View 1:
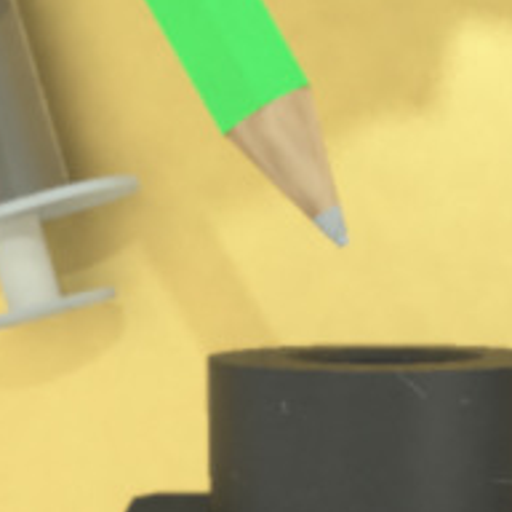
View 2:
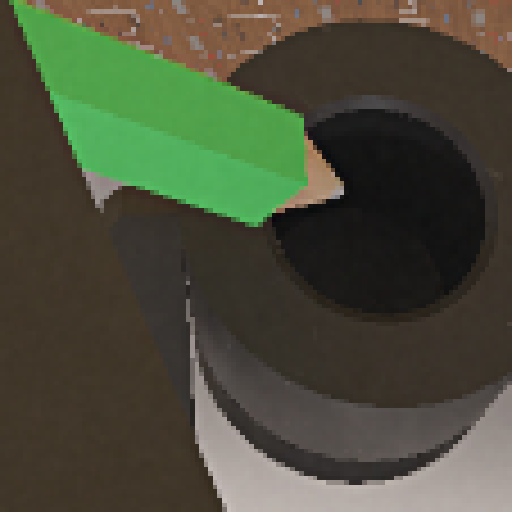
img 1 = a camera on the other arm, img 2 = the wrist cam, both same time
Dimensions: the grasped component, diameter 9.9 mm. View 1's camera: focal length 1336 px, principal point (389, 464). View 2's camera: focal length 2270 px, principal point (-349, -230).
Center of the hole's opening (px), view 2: (377, 207)
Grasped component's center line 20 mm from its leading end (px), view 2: (201, 139)
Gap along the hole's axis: 9.7 mm
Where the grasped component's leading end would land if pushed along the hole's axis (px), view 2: (334, 214)
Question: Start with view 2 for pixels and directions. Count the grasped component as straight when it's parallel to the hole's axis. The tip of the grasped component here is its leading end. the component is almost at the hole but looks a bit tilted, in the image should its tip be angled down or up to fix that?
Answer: its tip should be angled up.
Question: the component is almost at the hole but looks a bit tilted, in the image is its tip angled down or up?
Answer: its tip is angled down.
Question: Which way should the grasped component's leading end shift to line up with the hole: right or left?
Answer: Right
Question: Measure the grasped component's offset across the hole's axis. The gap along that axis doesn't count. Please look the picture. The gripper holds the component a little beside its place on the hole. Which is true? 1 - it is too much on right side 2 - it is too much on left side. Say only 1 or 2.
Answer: 2
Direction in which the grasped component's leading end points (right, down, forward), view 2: [0.69, 0.30, 0.66]
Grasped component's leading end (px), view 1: (344, 245)
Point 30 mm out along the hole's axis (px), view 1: (383, 3)
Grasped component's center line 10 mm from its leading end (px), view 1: (286, 143)
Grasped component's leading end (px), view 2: (338, 189)
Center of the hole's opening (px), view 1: (383, 355)
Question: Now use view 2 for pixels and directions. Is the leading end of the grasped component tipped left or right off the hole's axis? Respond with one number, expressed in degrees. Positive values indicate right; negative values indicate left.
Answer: +30
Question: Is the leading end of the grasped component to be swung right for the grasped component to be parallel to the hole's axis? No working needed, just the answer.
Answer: No
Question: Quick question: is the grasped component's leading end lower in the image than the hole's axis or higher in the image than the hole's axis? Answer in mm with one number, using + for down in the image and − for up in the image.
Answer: +0.4
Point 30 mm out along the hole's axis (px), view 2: (401, 121)
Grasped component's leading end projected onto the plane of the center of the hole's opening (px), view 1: (344, 356)
